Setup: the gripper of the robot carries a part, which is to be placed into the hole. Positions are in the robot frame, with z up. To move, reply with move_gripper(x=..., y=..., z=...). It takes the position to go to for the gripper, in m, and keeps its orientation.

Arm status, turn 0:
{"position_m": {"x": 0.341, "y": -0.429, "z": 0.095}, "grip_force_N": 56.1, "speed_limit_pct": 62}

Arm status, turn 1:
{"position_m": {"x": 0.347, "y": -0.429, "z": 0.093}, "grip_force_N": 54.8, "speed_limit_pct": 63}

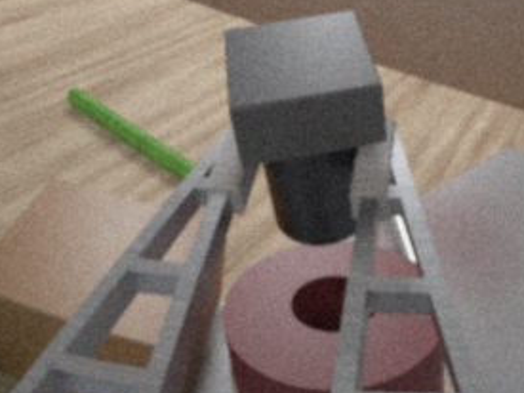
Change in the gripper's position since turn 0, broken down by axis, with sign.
{"x": 0.006, "y": 0.000, "z": -0.002}
